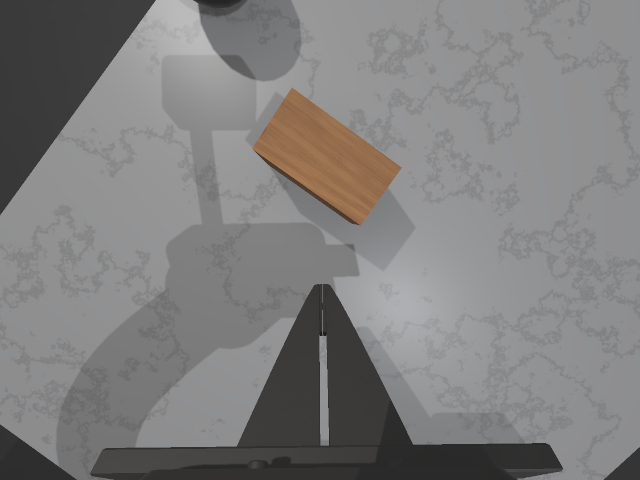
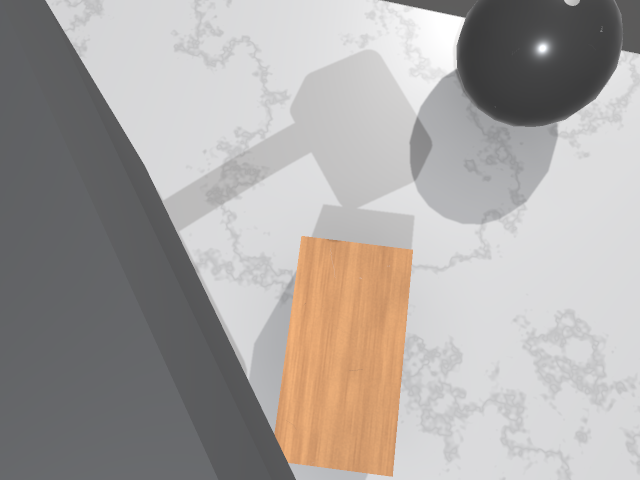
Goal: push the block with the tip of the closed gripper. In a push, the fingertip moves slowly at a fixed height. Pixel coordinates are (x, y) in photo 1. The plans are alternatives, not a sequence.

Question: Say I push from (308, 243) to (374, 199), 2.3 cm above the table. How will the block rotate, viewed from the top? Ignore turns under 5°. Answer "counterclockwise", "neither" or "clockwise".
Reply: counterclockwise

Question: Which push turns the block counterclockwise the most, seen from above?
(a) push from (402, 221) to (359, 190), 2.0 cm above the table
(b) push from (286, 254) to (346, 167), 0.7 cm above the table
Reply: (b)

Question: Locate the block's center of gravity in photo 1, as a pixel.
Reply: (326, 166)

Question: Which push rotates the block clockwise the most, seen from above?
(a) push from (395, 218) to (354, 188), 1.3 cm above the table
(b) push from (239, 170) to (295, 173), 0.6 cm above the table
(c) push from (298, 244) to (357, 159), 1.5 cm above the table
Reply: (b)

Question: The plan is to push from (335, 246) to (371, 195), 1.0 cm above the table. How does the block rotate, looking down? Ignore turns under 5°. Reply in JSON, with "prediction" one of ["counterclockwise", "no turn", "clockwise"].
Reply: {"prediction": "counterclockwise"}

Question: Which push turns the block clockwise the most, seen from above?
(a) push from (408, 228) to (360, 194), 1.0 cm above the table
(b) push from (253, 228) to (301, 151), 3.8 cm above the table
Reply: (b)
